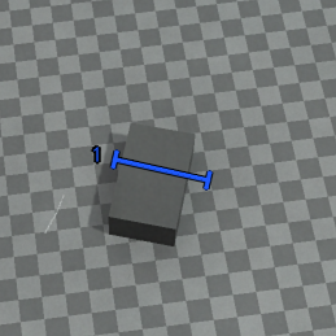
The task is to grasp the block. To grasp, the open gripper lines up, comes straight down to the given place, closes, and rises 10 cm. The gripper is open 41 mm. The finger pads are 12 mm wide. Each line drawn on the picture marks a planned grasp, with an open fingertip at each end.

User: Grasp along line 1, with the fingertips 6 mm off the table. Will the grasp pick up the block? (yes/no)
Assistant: yes
